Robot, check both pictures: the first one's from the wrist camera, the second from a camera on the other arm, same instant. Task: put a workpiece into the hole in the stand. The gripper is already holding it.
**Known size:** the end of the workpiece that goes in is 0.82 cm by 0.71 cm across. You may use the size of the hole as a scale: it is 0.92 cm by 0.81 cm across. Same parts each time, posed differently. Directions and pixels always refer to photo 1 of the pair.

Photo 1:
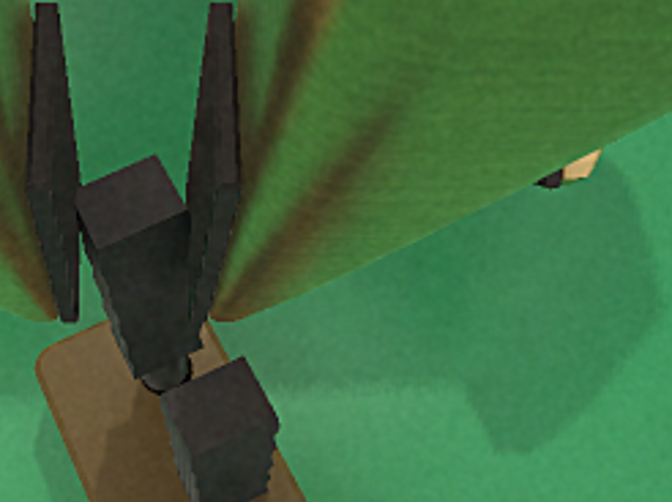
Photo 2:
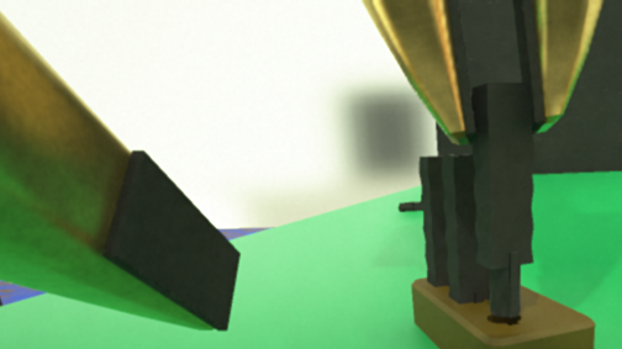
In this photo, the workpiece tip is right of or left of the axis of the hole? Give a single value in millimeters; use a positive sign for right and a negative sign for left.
-0.4

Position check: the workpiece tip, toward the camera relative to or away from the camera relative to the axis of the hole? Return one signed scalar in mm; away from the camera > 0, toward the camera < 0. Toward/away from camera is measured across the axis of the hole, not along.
-0.1

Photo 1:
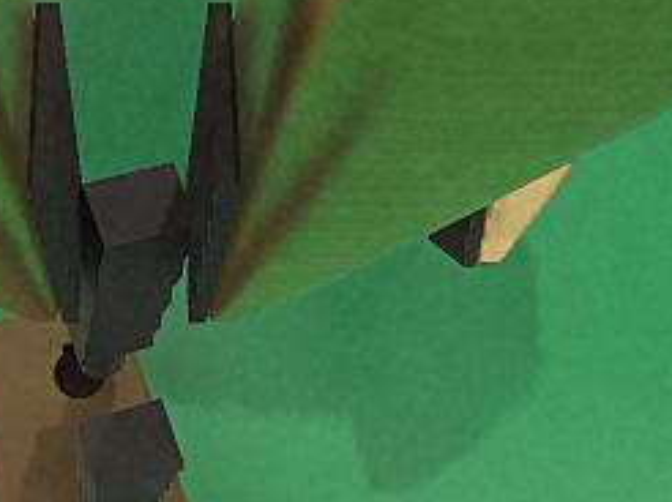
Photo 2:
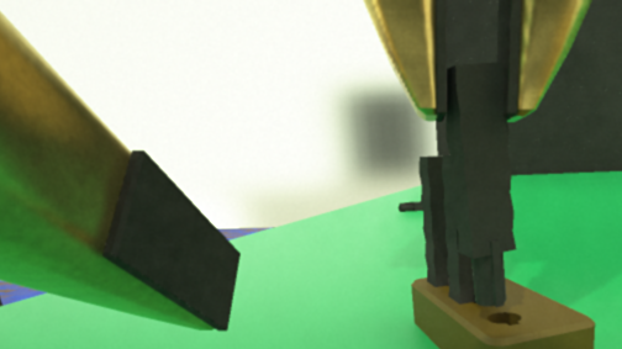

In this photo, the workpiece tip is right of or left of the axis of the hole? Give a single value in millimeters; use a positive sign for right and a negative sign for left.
3.1

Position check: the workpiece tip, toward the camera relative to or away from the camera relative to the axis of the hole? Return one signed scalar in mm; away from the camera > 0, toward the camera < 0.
1.3

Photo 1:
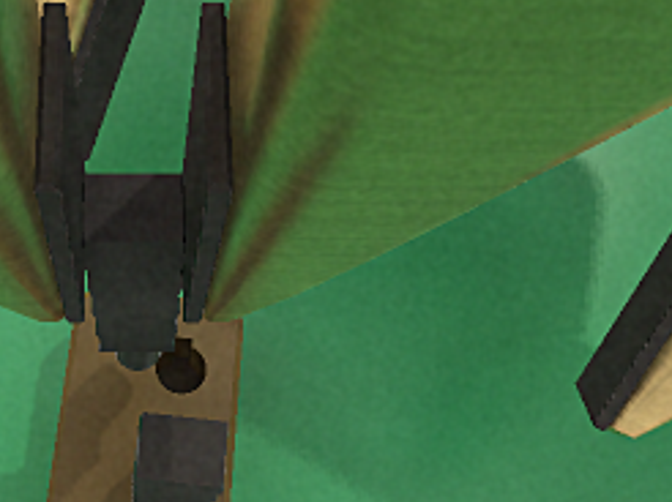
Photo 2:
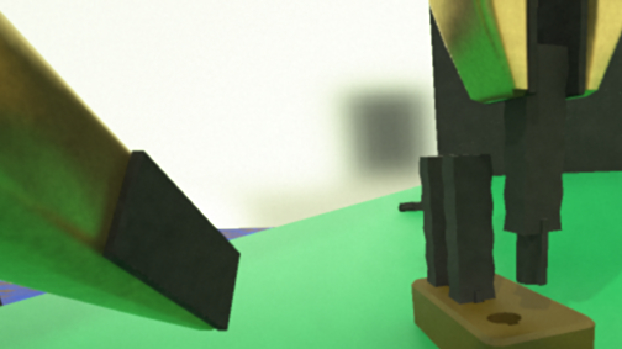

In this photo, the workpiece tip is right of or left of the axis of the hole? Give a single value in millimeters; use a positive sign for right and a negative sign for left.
-6.9

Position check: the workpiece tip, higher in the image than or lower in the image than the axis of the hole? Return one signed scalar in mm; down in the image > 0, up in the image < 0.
-1.1

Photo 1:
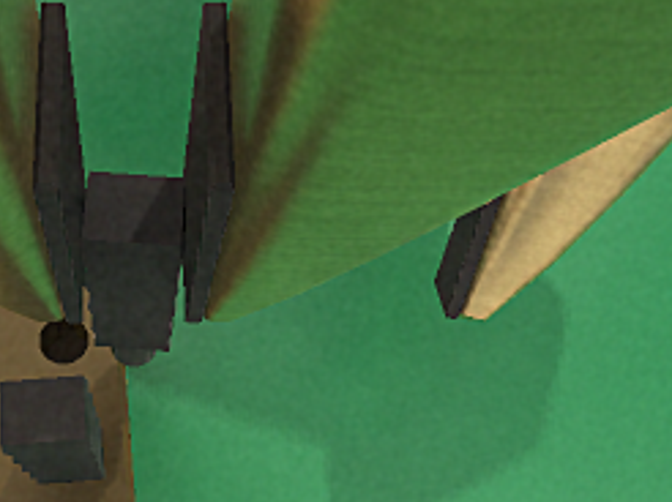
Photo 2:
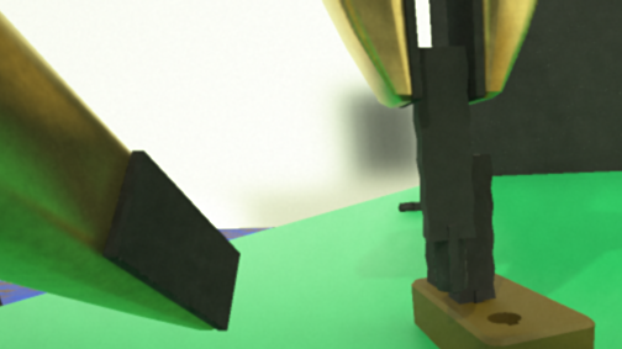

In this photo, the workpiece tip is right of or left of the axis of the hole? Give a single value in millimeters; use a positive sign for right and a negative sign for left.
10.5

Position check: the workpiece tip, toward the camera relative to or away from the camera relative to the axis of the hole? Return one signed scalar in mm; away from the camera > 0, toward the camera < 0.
-5.3

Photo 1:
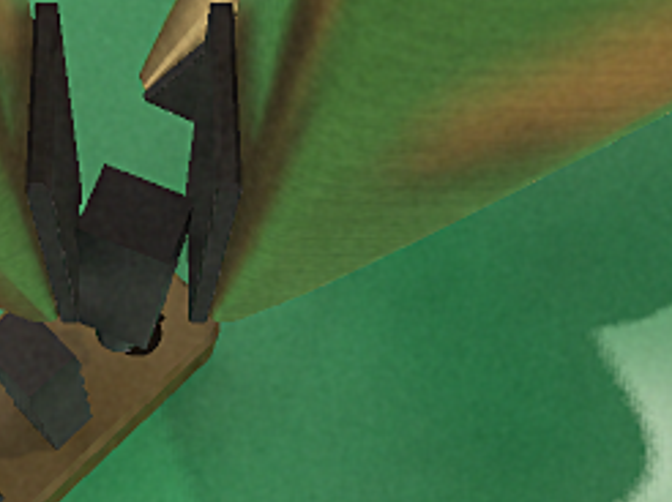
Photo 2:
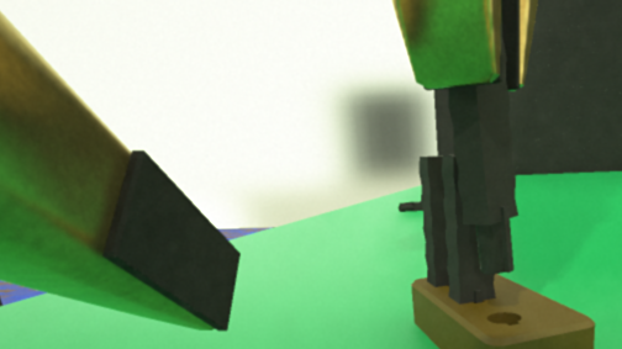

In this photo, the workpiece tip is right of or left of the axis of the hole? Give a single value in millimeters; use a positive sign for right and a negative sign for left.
-3.0

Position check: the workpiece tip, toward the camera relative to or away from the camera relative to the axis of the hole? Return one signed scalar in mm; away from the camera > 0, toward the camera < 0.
-2.6

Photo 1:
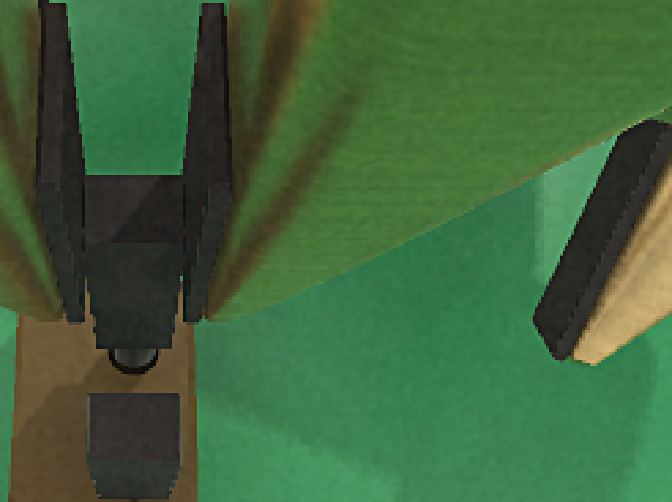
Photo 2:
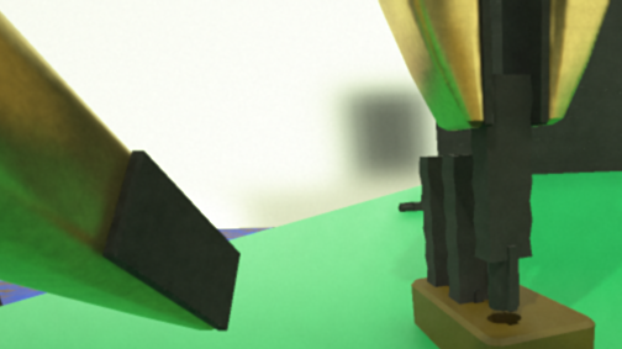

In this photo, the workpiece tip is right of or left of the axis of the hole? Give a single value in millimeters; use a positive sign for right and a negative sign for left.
0.0

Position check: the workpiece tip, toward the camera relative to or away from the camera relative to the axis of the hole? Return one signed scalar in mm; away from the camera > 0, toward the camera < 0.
0.0
